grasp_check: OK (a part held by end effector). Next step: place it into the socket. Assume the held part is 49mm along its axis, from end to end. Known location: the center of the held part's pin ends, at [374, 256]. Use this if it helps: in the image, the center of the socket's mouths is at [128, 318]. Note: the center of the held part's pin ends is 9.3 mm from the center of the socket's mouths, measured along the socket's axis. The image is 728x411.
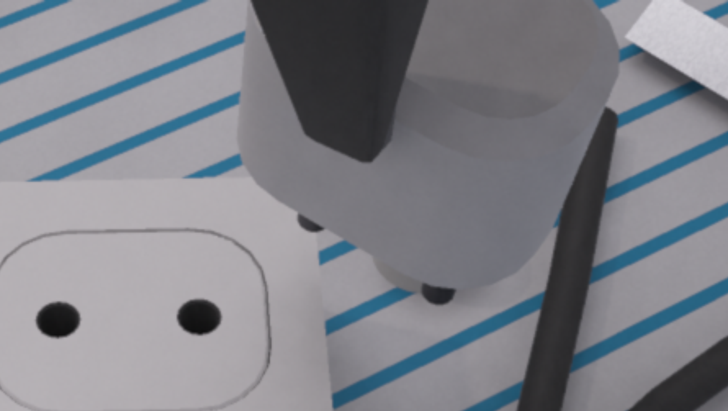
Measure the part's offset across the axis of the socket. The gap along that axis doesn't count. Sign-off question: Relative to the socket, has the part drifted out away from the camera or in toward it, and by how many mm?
Out away from the camera, 6.1 mm
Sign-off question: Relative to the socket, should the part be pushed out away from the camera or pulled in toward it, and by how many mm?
In toward the camera, 6.1 mm
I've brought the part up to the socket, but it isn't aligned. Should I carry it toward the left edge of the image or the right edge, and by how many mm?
The left edge, 31.8 mm
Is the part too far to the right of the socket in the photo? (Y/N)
Y
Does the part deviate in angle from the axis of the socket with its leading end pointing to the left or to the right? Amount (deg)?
Left, 1 degree
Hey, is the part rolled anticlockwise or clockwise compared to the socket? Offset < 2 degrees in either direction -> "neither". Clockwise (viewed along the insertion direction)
Clockwise
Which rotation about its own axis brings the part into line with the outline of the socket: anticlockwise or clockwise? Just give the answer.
Anticlockwise
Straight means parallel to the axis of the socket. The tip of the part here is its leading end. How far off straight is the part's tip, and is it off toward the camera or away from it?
6°, away from the camera
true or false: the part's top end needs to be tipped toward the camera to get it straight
false
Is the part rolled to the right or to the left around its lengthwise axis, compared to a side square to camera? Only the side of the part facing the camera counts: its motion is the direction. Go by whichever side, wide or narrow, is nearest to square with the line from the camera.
Left
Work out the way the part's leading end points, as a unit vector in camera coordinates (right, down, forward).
[0.00, 0.42, 0.91]
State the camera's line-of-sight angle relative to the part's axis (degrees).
33 degrees
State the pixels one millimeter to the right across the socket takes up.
7.4
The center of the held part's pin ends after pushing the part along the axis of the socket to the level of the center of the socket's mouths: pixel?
[366, 298]
